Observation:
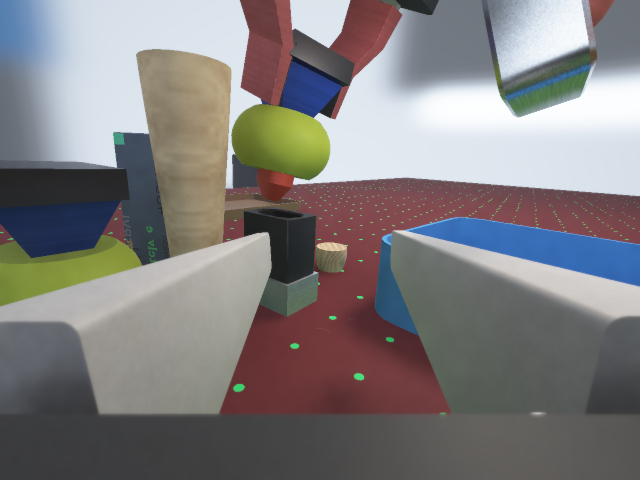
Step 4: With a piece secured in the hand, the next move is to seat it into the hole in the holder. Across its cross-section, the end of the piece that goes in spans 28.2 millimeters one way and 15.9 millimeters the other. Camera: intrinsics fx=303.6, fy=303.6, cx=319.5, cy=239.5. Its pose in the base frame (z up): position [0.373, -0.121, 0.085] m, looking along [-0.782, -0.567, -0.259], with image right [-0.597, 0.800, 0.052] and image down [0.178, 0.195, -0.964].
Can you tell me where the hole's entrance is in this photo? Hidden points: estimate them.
(279, 213)

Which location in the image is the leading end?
(270, 199)

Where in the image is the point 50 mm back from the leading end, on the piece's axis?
(288, 112)

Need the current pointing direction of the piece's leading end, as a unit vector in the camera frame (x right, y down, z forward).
[-0.23, 0.96, 0.15]

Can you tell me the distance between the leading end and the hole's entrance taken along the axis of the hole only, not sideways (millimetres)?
7 mm

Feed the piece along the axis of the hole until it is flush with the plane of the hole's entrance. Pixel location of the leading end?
(270, 211)

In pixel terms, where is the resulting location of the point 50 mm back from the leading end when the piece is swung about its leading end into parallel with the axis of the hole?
(271, 107)

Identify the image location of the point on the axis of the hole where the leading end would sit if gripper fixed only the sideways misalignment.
(280, 201)

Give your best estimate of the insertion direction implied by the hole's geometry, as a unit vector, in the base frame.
[0.00, 0.00, -1.00]

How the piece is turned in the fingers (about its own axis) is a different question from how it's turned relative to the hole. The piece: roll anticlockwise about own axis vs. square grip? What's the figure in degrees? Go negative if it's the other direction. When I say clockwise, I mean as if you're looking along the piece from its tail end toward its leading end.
-21

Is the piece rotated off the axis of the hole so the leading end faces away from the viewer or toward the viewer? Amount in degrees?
Toward, 4°

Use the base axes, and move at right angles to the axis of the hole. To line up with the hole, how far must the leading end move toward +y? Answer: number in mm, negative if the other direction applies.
+8

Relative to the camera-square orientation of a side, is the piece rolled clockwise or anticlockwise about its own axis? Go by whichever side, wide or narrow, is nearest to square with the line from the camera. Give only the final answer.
Anticlockwise

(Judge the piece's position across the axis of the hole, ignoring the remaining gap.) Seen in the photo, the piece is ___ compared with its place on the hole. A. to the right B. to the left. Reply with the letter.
B

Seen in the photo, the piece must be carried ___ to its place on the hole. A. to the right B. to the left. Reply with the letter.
A

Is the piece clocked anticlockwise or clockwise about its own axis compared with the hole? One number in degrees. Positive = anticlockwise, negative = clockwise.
-20

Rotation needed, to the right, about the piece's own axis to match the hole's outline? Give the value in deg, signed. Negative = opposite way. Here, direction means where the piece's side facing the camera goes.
+20

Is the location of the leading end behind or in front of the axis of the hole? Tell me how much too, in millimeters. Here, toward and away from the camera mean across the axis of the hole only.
Hard to tell from this view: probably between 1 mm in front and 12 mm behind. A closer look or another angle would help.

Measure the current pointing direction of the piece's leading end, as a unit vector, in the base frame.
[0.19, -0.08, -0.98]

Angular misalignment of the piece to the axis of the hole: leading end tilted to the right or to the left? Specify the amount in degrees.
Left, 11°

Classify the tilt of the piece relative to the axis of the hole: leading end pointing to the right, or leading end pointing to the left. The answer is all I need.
Left
